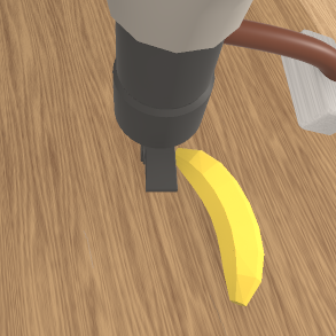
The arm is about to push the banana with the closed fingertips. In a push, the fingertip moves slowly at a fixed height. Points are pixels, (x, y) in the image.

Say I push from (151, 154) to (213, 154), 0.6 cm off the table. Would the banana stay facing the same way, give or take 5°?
No.
